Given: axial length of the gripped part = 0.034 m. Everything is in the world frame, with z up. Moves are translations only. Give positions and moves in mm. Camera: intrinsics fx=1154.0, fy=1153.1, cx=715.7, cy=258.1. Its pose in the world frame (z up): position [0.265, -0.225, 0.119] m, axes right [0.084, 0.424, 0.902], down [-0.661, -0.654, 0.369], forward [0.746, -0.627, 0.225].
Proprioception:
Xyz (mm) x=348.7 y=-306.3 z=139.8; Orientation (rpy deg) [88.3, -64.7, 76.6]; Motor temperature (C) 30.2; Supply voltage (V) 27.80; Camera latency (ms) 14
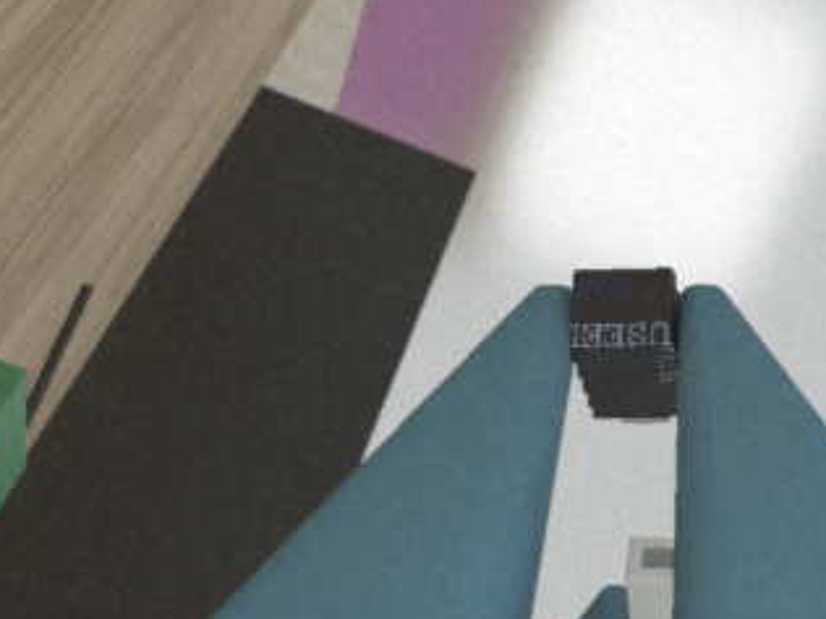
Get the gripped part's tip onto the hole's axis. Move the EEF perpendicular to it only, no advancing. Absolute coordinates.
x=345.7 y=-305.7 z=141.0
